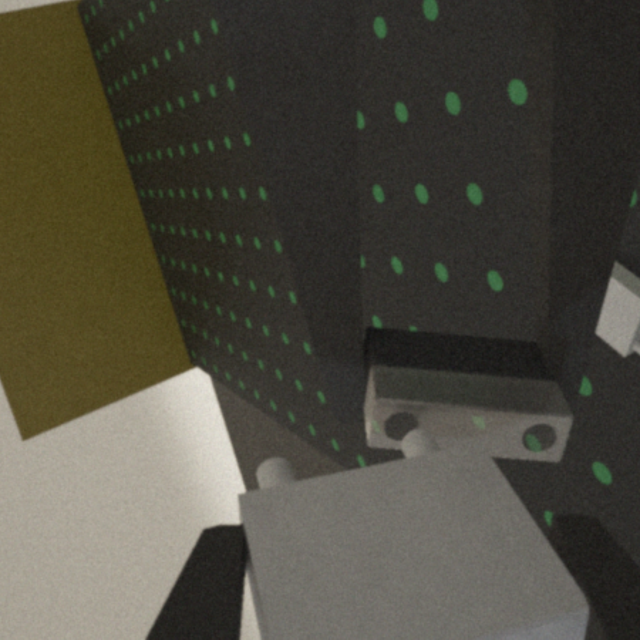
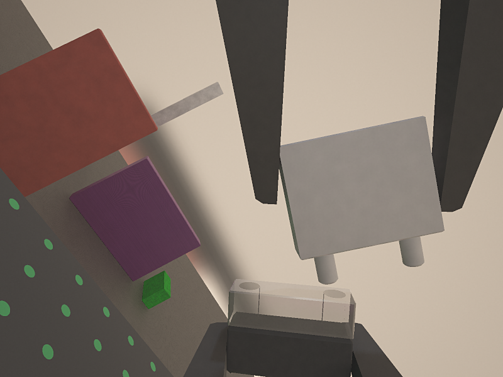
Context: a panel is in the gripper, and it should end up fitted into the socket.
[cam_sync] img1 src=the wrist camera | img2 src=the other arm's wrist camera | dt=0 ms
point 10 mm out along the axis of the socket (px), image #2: x=293, y=254
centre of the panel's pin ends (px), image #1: x=346, y=453
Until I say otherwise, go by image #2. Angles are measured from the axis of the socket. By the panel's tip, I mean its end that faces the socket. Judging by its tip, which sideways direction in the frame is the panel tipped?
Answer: Right
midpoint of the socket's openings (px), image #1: x=470, y=432
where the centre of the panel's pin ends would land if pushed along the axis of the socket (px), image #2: x=369, y=295
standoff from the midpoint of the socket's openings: 6.3 mm
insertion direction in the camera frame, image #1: [-0.02, -0.40, 0.92]
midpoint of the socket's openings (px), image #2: x=291, y=289
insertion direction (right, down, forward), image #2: [-0.04, 0.99, 0.10]
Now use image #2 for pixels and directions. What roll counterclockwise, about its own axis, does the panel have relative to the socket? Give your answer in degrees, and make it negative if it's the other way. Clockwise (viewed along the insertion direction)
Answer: 8
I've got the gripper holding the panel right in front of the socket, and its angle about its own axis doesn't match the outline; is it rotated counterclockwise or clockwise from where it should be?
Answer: It's rotated 8° counterclockwise from where it should be.
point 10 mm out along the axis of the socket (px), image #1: x=483, y=474
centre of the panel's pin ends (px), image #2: x=371, y=272
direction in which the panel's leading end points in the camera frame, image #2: [0.20, 0.98, 0.07]
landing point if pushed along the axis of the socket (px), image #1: x=344, y=427
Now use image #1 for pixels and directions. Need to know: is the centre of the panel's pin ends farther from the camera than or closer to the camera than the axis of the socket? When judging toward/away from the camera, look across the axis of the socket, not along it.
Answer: closer
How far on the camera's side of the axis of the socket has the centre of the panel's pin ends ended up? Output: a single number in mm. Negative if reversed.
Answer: 5.2
